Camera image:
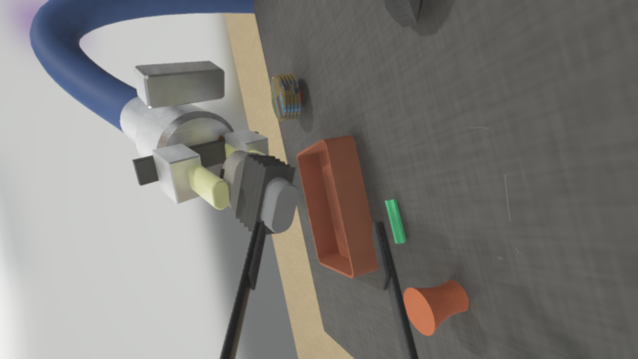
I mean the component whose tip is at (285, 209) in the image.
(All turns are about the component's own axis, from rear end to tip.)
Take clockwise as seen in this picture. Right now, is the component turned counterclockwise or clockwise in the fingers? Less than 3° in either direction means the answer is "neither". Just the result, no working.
Clockwise

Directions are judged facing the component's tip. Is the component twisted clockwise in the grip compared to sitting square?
Yes
